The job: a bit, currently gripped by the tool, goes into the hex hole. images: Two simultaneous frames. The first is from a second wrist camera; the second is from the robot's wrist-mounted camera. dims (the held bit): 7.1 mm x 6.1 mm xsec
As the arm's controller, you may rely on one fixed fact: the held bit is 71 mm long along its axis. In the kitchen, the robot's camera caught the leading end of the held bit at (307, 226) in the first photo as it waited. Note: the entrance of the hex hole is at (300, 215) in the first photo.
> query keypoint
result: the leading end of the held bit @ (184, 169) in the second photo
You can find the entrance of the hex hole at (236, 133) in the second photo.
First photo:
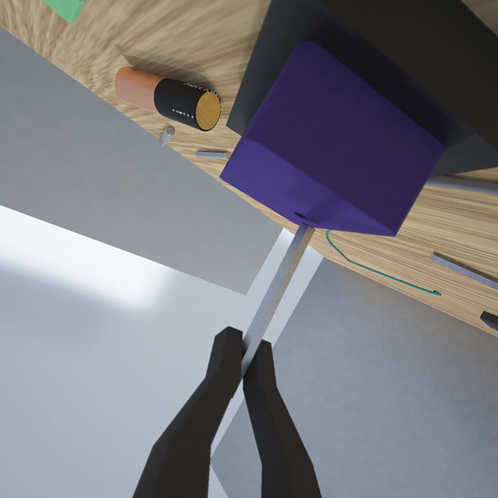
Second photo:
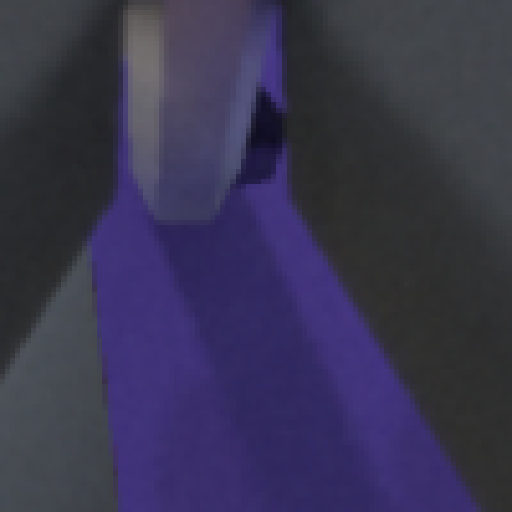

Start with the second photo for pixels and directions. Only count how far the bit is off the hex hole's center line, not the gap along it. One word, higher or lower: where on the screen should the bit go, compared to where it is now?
higher
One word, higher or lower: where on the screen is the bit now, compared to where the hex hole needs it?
lower
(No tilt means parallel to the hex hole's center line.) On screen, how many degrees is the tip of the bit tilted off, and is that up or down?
6°, up
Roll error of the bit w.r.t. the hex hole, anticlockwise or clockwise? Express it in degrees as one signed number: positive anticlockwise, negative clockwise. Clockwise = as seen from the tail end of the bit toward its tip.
-10
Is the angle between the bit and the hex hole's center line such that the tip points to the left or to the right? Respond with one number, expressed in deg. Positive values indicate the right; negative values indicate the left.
0
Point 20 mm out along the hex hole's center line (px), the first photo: (276, 259)
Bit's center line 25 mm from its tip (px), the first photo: (279, 283)
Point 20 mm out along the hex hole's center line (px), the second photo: (248, 37)
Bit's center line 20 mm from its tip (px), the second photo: (190, 113)
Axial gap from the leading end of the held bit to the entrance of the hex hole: 3 mm
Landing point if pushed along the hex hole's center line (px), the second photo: (184, 179)
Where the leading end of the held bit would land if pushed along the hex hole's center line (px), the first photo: (311, 220)
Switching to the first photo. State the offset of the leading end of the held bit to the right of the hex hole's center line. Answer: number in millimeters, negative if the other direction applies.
4
